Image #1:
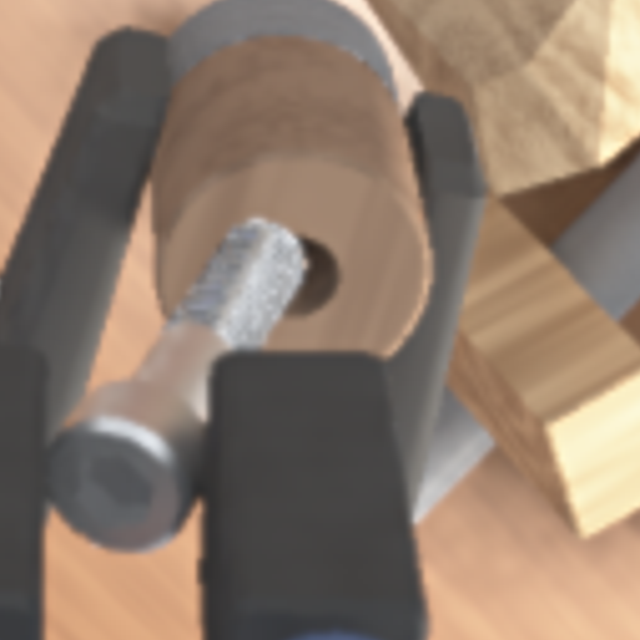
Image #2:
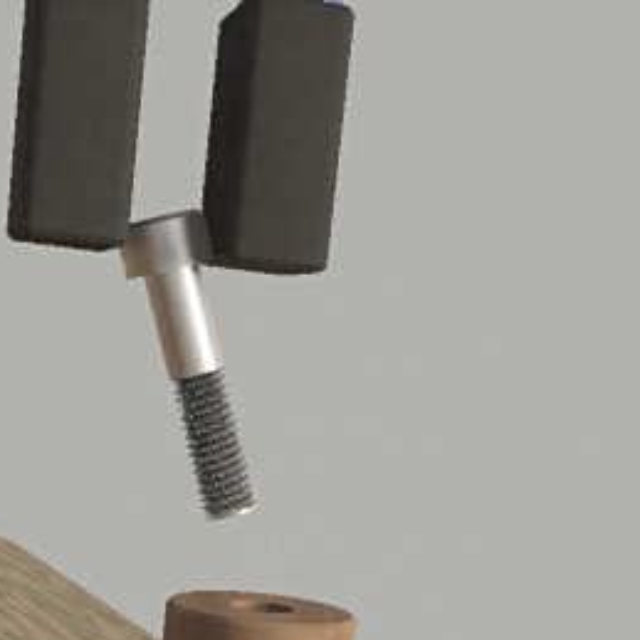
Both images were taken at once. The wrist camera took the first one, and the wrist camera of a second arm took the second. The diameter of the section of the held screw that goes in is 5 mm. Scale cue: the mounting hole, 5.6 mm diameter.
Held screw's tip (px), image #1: [263, 258]
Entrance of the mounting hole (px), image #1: [292, 277]
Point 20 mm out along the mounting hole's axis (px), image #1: [316, 463]
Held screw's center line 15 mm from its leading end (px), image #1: [181, 385]
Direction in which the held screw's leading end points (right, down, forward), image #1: [0.36, -0.49, 0.80]
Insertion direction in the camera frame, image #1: [0.03, -0.54, 0.84]
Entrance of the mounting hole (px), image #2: [262, 606]
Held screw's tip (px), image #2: [230, 512]
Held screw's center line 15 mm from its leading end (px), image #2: [189, 344]
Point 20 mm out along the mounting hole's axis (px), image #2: [287, 372]
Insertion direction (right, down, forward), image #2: [-0.11, 0.98, 0.14]
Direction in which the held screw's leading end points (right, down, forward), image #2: [0.22, 0.95, 0.21]
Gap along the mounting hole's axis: 7.3 mm
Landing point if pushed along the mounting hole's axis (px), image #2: [222, 594]
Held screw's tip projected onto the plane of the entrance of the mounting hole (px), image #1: [256, 196]
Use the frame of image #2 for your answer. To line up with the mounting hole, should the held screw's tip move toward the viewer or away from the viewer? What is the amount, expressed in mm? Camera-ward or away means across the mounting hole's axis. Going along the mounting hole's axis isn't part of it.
4.6 mm toward
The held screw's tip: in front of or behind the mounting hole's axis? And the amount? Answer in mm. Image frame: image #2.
4.6 mm behind
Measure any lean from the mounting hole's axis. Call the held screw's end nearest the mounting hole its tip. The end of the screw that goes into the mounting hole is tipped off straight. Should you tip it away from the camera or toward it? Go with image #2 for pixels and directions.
toward
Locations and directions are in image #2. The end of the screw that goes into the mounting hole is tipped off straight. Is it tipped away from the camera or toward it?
away
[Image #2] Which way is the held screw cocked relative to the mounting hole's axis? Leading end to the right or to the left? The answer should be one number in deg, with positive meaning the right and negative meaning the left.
19.3
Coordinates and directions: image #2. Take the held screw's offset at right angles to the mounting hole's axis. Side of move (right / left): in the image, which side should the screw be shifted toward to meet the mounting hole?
Right
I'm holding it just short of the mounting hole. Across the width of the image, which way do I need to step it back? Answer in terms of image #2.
To the right.
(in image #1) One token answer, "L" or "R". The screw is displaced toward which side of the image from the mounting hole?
L
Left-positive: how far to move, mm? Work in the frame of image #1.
-1.6 mm
